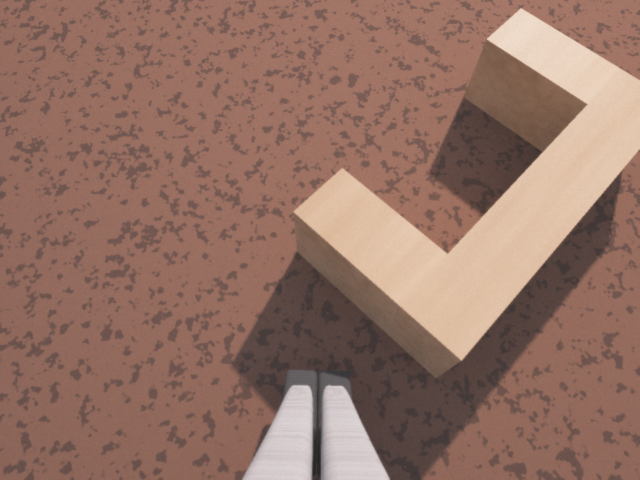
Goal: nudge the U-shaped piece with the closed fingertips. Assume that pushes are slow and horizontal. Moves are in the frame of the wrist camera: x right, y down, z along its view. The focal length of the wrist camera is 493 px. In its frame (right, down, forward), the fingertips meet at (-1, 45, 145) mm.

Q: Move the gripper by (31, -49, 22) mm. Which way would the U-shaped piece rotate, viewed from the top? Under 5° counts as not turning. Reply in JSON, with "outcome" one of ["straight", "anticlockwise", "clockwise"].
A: {"outcome": "clockwise"}
